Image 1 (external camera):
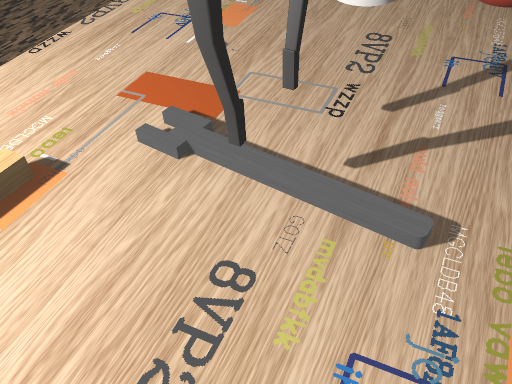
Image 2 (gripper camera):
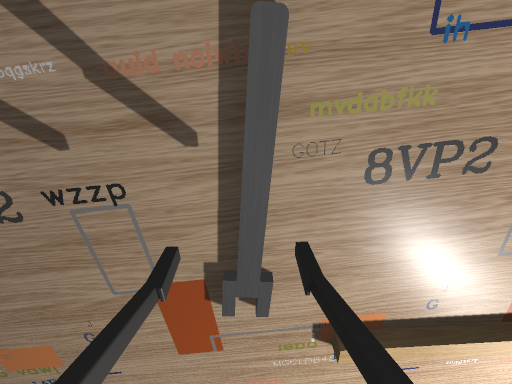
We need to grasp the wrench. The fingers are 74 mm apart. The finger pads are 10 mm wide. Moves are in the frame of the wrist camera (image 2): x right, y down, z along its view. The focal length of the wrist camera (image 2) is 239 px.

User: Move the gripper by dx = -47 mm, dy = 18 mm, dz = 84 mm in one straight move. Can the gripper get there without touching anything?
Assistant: No.
